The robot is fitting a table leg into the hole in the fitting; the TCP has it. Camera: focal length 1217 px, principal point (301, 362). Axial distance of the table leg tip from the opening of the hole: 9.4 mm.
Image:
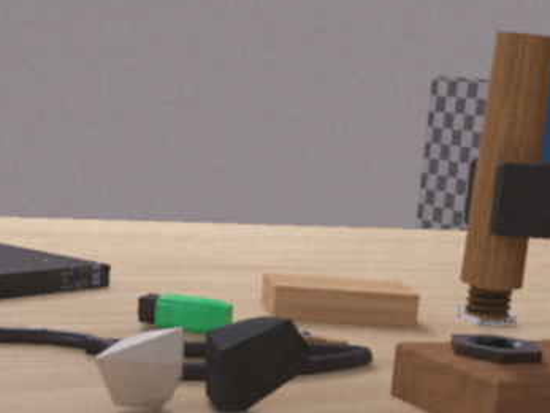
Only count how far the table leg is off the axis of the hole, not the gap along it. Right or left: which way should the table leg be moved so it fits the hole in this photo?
right
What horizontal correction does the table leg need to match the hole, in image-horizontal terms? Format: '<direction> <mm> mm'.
right 4.4 mm
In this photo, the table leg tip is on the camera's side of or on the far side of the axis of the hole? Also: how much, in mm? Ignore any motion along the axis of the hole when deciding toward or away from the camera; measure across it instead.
Hard to tell from this view: somewhere between 13.0 mm to the camera's side and 0.0 mm. A closer look or another angle would help.
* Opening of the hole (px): (496, 342)
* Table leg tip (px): (486, 314)
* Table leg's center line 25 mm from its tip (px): (496, 242)
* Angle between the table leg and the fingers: 90°
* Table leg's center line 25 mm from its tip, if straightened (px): (495, 241)
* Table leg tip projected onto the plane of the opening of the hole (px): (483, 342)
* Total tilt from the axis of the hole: 3°
